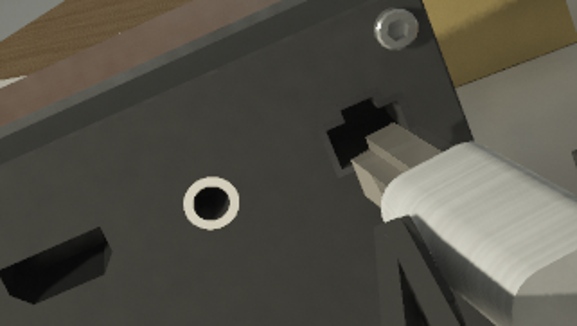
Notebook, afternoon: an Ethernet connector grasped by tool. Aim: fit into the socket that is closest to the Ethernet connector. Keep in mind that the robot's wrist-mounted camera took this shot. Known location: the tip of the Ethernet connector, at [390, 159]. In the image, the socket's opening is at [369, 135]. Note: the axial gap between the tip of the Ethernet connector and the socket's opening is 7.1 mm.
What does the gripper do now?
Swing the Ethernet connector's back end 11° left, pivoting on its tip. Move the Ethernet connector 2 mm left and 2 mm toward the top of the picture. Then slide it straight in.
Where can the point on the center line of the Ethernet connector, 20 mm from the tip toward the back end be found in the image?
[457, 205]
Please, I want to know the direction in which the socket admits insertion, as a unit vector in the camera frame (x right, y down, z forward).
[-0.03, -0.29, 0.96]
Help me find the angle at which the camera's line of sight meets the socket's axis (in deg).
23
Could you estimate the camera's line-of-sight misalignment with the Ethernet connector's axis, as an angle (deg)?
32
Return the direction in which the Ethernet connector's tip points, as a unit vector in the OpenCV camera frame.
[-0.21, -0.28, 0.94]
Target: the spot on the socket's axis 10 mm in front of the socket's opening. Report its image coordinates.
[386, 155]
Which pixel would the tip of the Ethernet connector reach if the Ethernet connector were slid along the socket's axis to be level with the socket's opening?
[378, 145]
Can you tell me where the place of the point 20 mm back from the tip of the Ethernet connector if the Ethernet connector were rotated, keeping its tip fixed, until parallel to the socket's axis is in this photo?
[431, 208]
